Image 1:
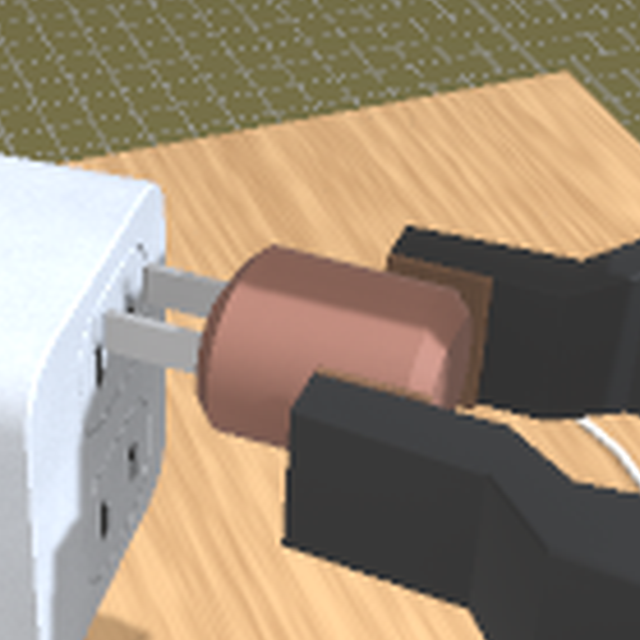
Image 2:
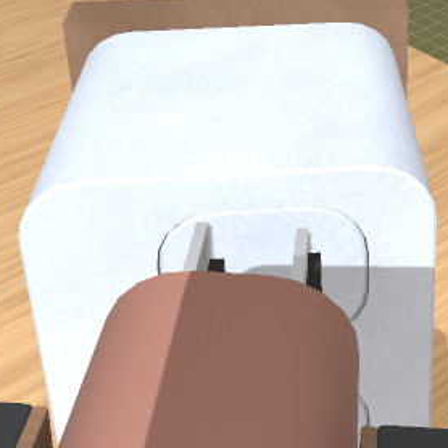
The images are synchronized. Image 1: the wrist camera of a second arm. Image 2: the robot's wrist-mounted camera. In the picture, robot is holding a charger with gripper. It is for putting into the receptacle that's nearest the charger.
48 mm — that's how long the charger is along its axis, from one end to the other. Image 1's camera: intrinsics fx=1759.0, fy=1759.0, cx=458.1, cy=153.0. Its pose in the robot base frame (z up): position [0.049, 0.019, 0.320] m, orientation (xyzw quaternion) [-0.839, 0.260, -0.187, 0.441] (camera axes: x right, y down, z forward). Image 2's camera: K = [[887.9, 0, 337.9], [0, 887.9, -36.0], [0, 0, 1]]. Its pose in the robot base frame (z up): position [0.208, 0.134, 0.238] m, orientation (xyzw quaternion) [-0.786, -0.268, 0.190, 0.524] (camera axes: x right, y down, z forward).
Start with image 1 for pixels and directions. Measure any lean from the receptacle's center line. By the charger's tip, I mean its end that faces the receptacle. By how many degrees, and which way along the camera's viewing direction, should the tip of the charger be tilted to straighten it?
5° toward the camera

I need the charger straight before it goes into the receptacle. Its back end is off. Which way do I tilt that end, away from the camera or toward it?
Away from the camera.

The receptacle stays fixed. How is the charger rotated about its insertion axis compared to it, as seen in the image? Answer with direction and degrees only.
clockwise 3 degrees

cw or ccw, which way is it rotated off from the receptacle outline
cw

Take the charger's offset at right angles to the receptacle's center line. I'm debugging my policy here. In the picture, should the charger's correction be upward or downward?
Downward

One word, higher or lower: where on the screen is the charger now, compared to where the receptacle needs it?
higher

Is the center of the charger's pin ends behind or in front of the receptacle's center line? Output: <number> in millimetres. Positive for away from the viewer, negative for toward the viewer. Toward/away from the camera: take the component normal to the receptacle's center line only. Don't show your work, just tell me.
-5.7

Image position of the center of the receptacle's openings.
(114,338)

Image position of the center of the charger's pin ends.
(125,304)

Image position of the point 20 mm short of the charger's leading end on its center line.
(256,339)

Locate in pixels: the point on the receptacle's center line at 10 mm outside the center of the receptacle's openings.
(180,350)

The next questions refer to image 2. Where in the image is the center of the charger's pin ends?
(252,243)

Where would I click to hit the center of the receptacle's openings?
(264,277)

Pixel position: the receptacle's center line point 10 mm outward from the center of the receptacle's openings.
(264,334)

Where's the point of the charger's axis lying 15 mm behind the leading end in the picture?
(235,332)

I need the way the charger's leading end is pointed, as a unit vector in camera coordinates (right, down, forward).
[0.04, -0.38, 0.93]

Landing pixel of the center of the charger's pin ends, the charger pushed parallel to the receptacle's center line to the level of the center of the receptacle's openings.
(253,232)

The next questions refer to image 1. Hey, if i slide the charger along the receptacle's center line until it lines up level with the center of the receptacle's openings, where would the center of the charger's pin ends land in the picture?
(110,302)

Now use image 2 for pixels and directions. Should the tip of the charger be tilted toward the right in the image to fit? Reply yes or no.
no

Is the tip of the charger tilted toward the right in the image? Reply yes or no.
yes
